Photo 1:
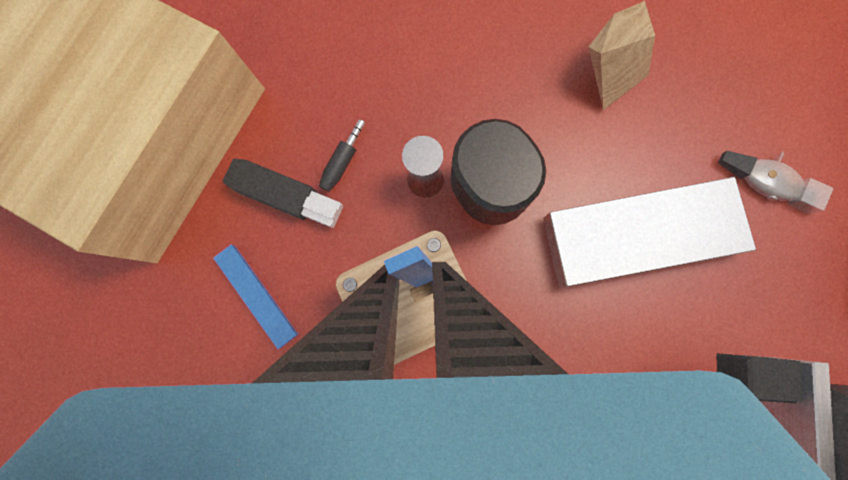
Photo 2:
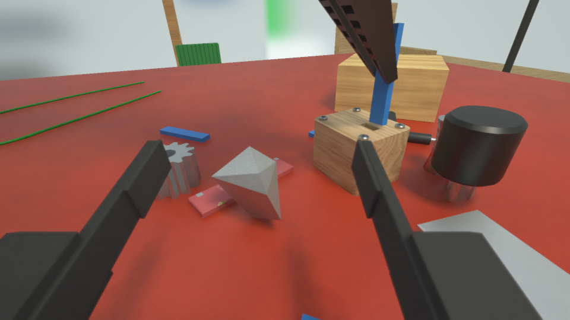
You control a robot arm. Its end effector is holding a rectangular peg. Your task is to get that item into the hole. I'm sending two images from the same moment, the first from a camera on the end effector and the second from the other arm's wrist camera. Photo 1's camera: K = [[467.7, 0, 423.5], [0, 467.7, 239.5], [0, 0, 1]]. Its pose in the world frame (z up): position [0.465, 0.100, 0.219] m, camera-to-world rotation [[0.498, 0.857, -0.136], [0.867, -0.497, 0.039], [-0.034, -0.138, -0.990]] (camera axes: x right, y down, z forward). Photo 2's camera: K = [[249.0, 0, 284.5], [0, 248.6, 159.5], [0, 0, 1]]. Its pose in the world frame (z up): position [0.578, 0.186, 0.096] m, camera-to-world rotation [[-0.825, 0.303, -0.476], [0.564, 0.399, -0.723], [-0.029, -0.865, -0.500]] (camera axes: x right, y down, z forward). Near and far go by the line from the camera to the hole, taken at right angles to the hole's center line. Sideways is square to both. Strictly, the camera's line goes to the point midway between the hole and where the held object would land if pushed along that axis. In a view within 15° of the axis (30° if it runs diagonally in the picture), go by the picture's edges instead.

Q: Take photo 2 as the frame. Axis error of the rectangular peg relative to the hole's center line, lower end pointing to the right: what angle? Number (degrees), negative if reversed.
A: 0

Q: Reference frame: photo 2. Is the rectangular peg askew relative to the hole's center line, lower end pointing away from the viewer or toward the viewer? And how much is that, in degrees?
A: Toward, 6°

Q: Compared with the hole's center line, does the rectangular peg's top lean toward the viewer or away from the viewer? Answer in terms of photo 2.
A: Away

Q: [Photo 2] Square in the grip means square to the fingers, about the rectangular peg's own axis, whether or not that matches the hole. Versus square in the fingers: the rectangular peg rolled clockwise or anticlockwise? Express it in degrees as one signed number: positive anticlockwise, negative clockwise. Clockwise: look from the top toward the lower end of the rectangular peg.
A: 21

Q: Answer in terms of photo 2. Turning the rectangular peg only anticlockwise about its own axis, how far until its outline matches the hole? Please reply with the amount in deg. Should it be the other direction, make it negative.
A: 2

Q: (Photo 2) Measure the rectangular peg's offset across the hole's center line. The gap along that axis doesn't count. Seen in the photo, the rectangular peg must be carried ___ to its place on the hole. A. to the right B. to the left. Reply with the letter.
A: B

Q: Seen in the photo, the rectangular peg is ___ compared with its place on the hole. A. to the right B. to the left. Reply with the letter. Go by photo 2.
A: A
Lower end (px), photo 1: (426, 277)
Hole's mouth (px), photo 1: (425, 289)
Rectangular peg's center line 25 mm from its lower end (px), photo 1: (417, 270)
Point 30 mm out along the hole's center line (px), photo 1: (422, 286)
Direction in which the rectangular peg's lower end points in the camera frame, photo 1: [0.13, 0.17, 0.98]
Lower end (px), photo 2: (377, 123)
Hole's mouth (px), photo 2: (369, 126)
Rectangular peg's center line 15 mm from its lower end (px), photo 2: (381, 97)
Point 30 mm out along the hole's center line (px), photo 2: (377, 75)
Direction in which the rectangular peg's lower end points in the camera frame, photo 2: [0.00, 0.91, 0.42]
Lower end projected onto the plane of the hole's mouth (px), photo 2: (377, 126)
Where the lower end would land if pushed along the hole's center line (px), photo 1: (426, 277)

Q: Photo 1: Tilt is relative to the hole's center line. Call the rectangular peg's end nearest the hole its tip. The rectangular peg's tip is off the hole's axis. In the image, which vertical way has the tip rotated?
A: Down

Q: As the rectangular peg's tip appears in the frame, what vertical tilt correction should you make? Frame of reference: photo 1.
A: Tip tilted up
